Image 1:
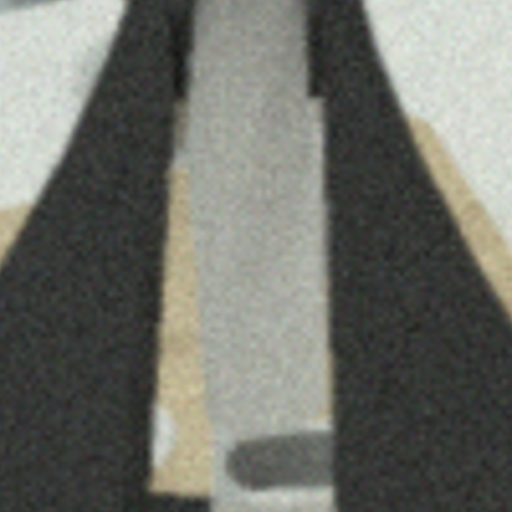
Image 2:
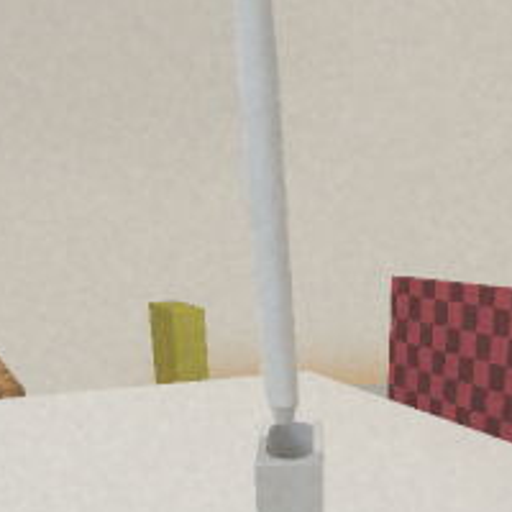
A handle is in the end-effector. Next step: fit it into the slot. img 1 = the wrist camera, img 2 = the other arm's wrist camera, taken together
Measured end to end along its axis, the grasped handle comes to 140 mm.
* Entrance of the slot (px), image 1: x=297, y=460
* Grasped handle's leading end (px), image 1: x=267, y=426
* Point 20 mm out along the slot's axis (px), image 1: x=289, y=366
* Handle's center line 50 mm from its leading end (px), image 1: x=256, y=146
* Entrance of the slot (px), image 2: x=290, y=439
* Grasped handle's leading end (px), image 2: x=282, y=416
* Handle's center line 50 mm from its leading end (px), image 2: x=258, y=90
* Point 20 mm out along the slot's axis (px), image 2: x=288, y=331
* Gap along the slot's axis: 6 mm
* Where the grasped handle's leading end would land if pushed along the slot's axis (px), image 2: x=283, y=446
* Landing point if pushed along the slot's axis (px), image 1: x=270, y=452

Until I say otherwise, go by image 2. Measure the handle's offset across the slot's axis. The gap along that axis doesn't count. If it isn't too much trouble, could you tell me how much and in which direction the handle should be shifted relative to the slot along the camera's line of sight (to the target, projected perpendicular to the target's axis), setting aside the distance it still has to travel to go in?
4 mm away from the camera

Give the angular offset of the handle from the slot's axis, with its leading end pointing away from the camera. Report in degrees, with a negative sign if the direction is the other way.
-2.2

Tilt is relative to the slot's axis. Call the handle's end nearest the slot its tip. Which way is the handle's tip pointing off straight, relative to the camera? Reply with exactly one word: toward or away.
toward
